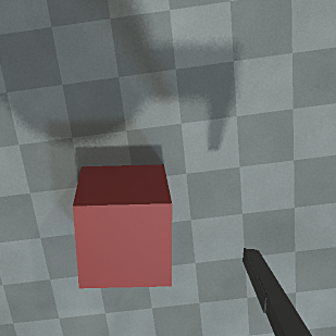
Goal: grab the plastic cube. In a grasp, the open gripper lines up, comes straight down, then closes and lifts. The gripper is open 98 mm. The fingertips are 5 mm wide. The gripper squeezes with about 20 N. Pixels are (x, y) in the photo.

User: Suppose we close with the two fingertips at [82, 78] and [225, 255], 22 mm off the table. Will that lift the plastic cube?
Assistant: No
